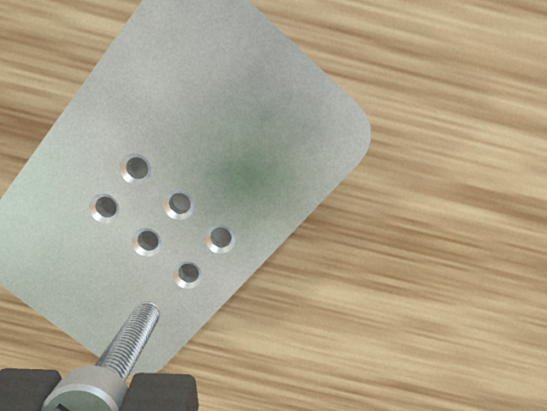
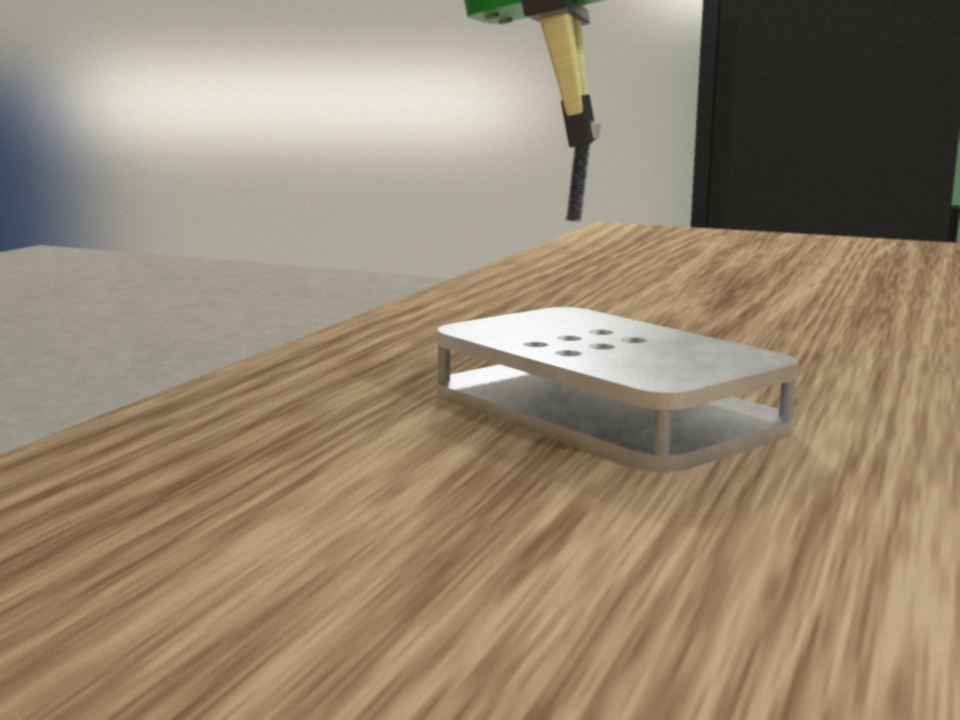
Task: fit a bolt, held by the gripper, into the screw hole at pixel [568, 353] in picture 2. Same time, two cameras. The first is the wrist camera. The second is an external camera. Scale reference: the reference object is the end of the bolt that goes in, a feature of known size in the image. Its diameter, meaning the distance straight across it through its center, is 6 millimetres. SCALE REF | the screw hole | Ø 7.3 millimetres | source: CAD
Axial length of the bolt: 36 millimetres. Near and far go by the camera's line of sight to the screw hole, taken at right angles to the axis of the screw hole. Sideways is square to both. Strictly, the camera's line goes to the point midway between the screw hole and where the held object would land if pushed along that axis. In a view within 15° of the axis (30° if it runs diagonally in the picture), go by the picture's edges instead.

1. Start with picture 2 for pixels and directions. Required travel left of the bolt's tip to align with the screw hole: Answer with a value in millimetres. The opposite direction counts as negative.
0.5
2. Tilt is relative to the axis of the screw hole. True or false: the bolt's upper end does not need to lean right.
true
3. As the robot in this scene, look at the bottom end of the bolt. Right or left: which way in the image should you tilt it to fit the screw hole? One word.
right
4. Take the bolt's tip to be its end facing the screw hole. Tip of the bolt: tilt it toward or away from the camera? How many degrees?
Toward, 4°
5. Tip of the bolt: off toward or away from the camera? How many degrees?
Away, 4°
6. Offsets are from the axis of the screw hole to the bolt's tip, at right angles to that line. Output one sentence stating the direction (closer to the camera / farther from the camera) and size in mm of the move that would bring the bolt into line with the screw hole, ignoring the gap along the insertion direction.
Move it 8.4 mm closer to the camera.
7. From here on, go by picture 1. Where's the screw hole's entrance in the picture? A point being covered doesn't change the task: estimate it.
(220, 239)
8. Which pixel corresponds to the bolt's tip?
(147, 313)
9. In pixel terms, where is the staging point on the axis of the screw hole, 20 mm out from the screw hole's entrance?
(208, 263)
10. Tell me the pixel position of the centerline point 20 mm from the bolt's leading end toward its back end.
(117, 362)
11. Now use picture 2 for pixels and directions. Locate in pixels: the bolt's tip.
(573, 220)
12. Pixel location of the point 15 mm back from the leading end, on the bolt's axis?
(578, 179)
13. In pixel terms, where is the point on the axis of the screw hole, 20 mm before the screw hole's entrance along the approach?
(569, 299)
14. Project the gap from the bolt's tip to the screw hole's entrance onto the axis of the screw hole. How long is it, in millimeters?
47.7 mm
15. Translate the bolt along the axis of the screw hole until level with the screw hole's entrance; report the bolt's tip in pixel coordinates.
(569, 348)
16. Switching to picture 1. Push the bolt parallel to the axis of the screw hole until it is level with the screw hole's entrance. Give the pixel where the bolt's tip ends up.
(194, 239)
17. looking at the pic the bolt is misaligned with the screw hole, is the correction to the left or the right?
to the right
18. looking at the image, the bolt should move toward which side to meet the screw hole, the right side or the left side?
the right side
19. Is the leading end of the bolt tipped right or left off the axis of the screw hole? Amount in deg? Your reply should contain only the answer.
left, 1 deg
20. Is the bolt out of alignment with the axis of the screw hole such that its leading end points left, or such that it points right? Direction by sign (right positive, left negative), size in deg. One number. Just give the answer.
-1
